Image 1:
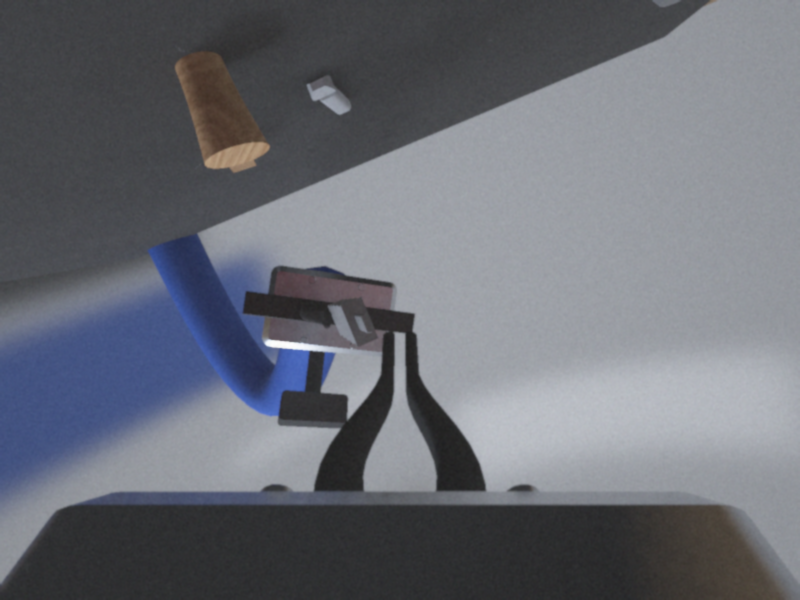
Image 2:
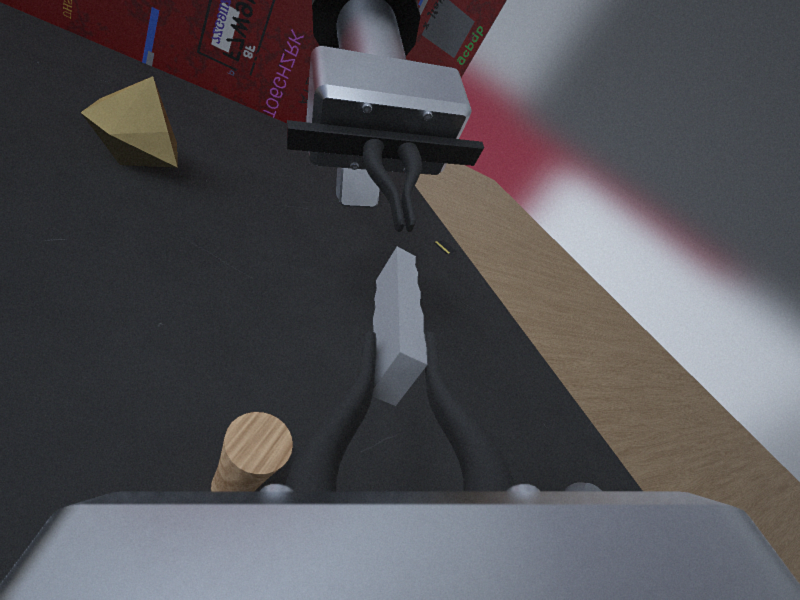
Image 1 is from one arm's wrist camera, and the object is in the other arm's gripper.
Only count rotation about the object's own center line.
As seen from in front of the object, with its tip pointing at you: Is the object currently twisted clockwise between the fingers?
no

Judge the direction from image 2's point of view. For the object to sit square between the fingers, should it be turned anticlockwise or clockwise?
anticlockwise

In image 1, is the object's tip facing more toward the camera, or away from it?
toward

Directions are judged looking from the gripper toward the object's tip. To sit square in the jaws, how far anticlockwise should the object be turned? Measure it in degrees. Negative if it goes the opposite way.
30
